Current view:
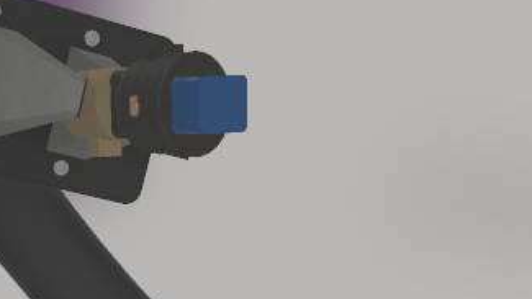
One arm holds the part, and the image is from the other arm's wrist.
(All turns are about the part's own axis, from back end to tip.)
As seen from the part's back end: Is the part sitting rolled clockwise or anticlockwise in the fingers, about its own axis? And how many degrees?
clockwise, 16°
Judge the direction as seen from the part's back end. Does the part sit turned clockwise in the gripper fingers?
yes
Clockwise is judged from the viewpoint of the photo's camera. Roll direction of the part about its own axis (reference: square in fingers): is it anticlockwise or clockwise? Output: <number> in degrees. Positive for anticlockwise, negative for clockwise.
16
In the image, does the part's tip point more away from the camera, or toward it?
toward
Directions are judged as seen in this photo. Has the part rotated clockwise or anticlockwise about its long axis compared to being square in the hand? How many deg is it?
anticlockwise, 16°
